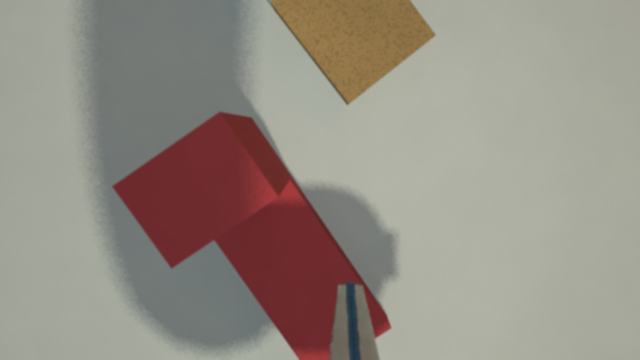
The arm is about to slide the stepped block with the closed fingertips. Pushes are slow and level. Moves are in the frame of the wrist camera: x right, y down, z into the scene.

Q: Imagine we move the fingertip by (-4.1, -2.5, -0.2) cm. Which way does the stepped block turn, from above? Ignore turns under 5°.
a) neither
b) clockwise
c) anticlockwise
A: a
